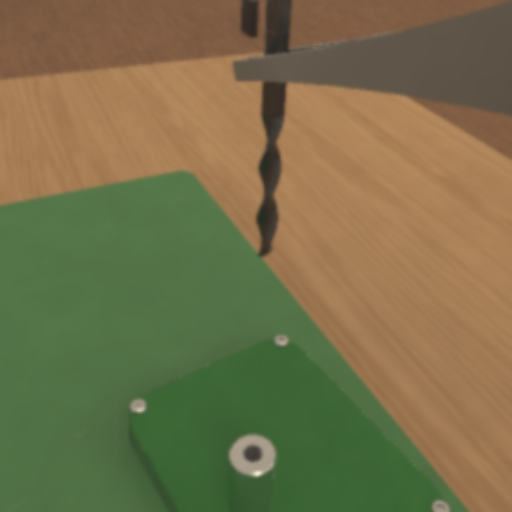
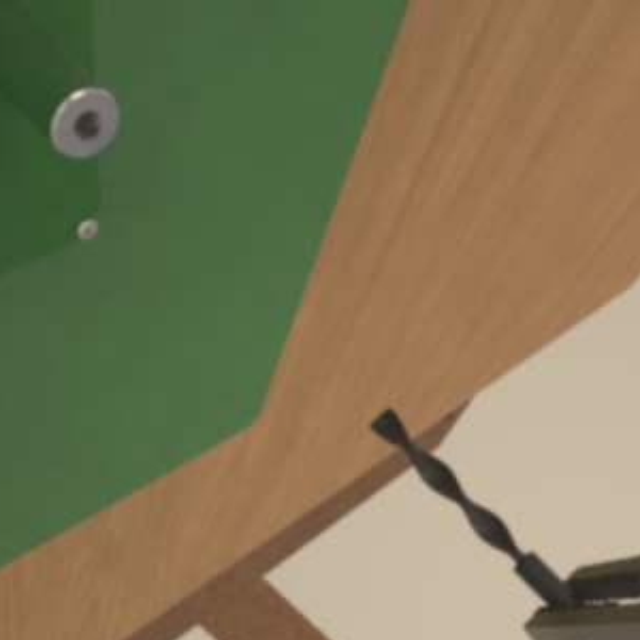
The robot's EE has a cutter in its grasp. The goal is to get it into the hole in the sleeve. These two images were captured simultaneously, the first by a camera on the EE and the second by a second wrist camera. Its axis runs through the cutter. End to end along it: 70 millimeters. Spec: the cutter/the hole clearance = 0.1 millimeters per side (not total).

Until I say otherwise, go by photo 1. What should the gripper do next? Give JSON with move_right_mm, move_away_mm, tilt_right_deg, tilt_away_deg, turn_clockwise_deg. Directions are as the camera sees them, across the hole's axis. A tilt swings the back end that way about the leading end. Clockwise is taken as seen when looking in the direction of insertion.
{"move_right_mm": 0.0, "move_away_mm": 0.1, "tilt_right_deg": 0, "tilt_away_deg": 0, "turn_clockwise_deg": 0}
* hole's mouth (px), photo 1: (253, 453)
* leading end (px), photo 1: (265, 251)
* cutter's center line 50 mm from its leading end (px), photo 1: (275, 66)
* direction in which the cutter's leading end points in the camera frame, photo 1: [-0.06, 0.93, 0.38]
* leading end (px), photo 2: (379, 417)
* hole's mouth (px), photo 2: (87, 125)
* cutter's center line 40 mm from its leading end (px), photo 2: (527, 565)
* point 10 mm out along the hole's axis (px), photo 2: (131, 169)
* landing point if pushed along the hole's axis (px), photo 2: (87, 125)
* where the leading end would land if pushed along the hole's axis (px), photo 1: (253, 453)
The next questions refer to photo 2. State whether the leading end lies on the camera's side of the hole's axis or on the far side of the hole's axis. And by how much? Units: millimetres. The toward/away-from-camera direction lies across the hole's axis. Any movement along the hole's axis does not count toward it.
0 mm
